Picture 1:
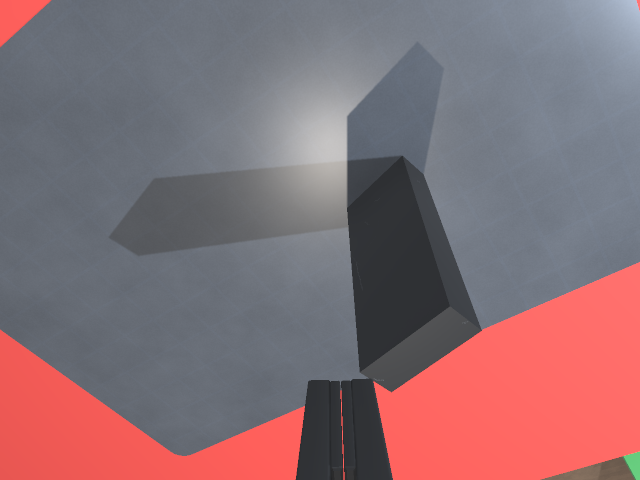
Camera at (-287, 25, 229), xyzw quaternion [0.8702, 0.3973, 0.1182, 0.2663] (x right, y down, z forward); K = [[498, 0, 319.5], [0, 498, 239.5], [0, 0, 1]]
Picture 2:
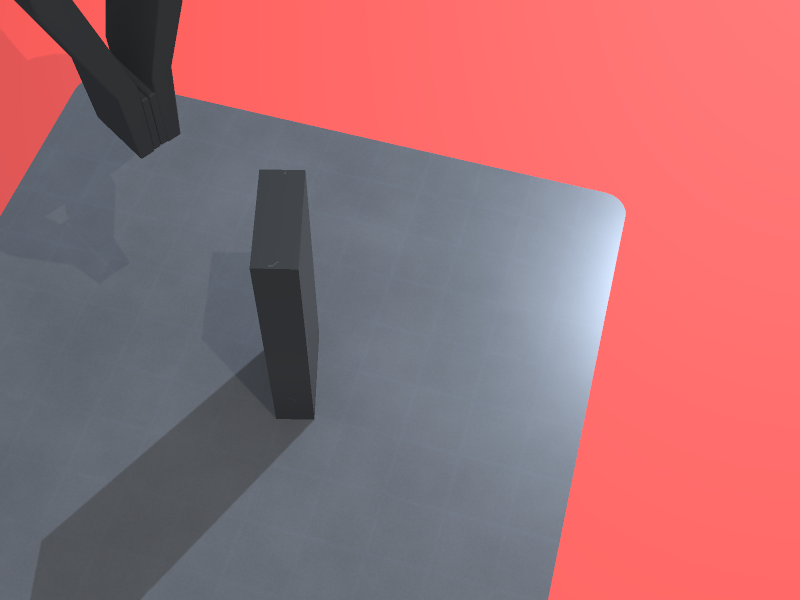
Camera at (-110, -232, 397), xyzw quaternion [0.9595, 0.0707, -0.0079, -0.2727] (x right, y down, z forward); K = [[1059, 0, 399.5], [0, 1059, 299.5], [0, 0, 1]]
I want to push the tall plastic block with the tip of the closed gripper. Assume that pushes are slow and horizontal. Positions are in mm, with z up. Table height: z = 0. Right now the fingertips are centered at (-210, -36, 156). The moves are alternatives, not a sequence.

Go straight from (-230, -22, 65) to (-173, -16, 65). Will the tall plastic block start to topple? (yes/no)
yes

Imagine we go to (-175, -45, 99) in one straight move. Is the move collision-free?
No.
